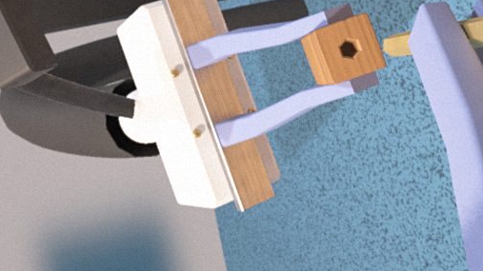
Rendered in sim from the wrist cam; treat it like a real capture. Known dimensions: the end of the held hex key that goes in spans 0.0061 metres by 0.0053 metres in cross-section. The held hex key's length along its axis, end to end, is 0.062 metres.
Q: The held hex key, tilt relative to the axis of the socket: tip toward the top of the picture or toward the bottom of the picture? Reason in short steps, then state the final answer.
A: Tip at [393, 45]
30 mm back along its center line: [447, 37]
If it were straight, that would be at [443, 33]
The difference has a component of 4.9 px toward the bottom of the picture
At about 4.53 px/mm, that's 4.9 / 4.53 = 1.1 mm
Its back end leans asin(1.1 / 30) = 2° that way, so its tip points toward the top of the picture
Answer: Up

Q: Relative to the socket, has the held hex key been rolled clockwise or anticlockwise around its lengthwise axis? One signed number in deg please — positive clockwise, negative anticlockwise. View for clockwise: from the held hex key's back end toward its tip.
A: 22

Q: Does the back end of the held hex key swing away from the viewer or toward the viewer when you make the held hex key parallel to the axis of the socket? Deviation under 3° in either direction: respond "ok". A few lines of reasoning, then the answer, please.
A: If it were straight, the held hex key would be seen about 20° from end-on
It's seen about 21° from end-on
Its back end leans 21 - 20 = 1° away from the viewer, so its tip points toward the viewer
Answer: ok

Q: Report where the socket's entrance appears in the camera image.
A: [350, 48]

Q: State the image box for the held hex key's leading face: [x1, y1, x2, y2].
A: [382, 35, 403, 56]

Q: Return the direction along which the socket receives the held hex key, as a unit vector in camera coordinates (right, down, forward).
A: [0.12, 0.00, 0.99]

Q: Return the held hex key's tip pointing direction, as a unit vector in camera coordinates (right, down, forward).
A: [0.09, -0.03, 1.00]

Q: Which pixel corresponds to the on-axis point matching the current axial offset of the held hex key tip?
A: [386, 37]

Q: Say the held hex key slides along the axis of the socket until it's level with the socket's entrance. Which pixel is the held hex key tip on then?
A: [355, 55]
